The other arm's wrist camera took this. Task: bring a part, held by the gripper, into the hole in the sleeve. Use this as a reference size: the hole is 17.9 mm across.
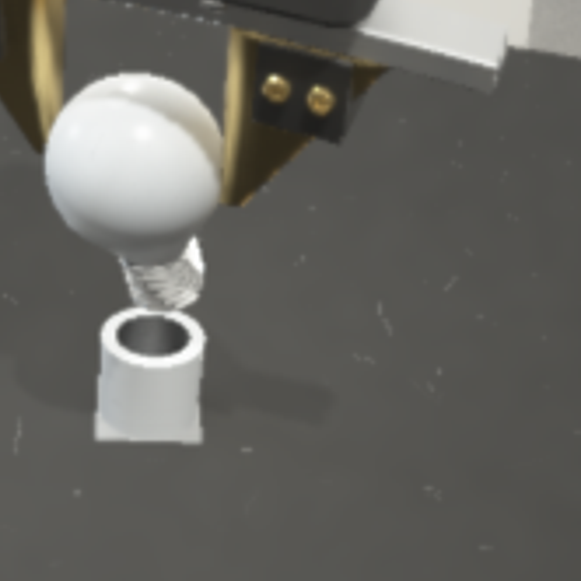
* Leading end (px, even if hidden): x=167, y=286
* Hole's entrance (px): x=153, y=335
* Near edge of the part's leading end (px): x=168, y=312
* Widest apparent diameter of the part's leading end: 68 px
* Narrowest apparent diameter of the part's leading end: 51 px
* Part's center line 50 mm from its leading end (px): x=124, y=122
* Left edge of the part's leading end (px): x=134, y=289
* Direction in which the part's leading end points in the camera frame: [0.27, 0.58, 0.77]
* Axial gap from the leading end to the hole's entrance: 13 mm
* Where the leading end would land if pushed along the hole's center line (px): x=164, y=335
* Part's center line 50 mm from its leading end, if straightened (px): x=180, y=81
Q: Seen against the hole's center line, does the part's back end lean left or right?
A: Left
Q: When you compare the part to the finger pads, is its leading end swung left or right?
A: Right
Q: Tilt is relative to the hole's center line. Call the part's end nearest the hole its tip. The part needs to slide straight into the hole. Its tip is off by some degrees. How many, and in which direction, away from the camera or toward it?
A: 18 degrees, away from the camera.
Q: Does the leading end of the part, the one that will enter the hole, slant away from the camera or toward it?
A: away
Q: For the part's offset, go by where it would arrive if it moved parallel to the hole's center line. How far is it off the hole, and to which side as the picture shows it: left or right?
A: 3 mm to the right
